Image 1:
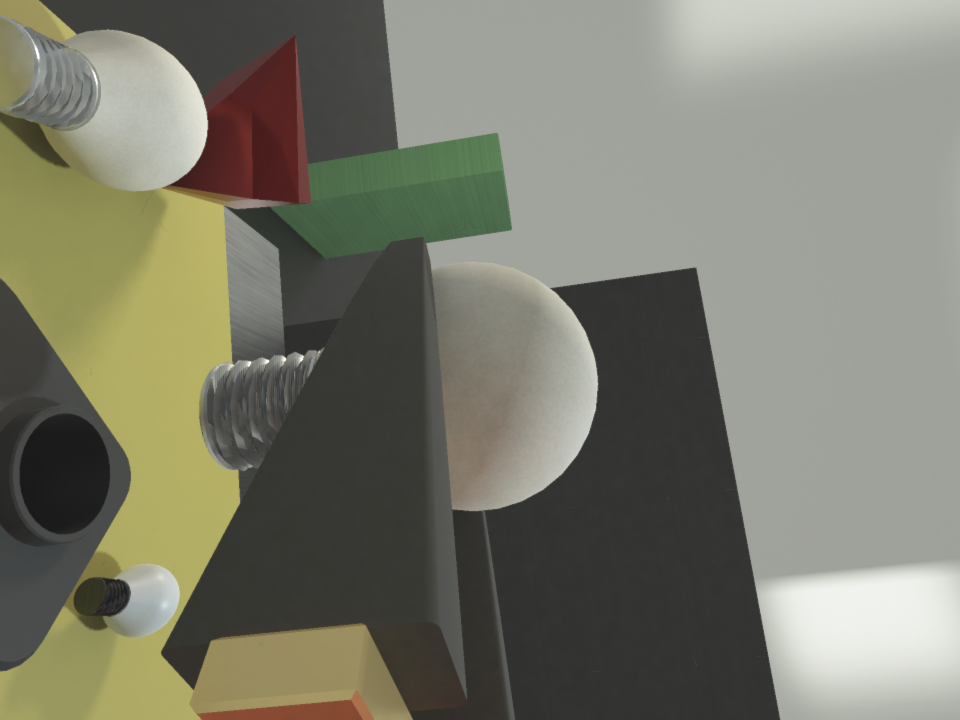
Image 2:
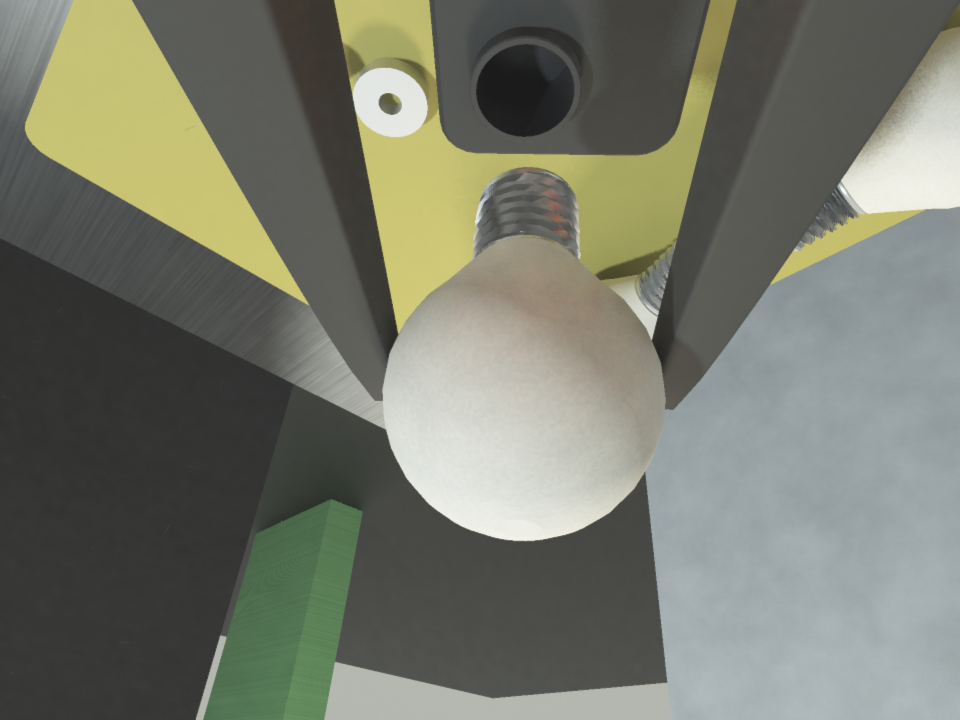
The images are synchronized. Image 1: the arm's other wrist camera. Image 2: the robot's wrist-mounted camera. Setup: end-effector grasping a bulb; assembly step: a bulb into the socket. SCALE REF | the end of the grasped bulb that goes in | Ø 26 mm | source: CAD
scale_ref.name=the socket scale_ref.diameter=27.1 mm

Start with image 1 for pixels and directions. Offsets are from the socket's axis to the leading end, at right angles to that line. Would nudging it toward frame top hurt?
Yes

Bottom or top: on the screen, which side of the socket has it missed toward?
top

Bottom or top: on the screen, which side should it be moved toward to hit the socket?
bottom

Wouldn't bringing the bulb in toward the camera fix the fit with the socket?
Yes

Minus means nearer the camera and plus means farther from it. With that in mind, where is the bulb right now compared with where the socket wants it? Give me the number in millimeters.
+7.2 mm
